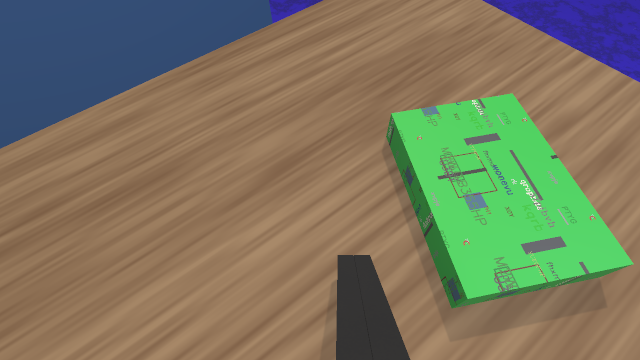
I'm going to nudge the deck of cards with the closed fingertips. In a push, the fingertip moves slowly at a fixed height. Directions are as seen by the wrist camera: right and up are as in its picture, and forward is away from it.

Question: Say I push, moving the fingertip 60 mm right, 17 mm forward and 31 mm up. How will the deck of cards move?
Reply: It slides along with almost no turn.
